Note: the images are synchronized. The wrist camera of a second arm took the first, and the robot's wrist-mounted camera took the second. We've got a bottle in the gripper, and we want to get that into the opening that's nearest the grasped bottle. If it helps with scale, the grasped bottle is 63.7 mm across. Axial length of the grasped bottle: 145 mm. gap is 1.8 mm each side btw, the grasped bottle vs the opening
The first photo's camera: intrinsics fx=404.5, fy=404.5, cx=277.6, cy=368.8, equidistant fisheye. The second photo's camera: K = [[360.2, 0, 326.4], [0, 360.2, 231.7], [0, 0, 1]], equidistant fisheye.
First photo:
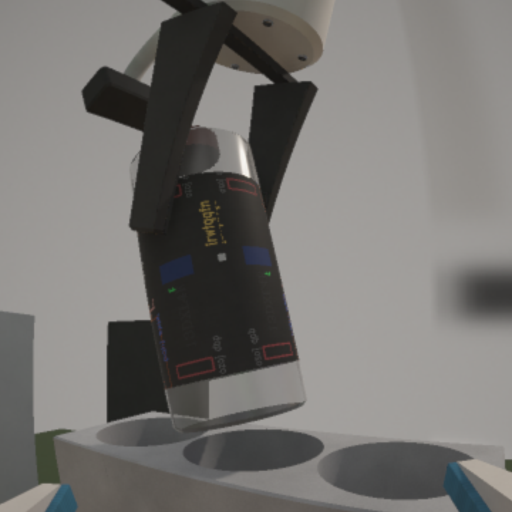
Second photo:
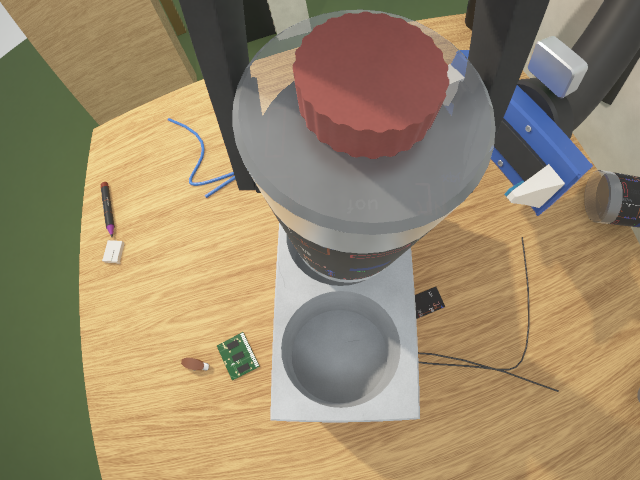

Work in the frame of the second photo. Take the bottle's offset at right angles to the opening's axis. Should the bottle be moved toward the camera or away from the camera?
away from the camera
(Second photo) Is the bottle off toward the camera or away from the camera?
toward the camera
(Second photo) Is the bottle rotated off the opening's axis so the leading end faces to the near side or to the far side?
far side
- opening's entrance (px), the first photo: (253, 446)
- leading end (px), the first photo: (241, 417)
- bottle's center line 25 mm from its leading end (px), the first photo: (229, 364)
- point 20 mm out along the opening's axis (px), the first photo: (251, 405)
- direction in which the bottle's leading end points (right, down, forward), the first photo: [0.21, 0.98, 0.00]
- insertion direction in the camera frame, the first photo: [0.03, 0.99, 0.11]
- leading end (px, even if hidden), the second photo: (347, 227)
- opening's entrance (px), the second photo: (340, 233)
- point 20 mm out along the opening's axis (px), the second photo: (340, 219)
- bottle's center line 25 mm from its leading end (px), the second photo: (349, 216)
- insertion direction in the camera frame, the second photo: [0.02, 0.41, 0.91]
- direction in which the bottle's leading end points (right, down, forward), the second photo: [0.02, 0.21, 0.98]
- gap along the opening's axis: 15 mm
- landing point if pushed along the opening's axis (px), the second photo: (346, 238)
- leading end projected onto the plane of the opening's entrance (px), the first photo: (242, 448)
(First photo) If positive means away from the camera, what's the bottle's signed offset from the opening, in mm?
-2 mm
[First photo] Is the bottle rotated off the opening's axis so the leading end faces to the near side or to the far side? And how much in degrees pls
7° to the near side
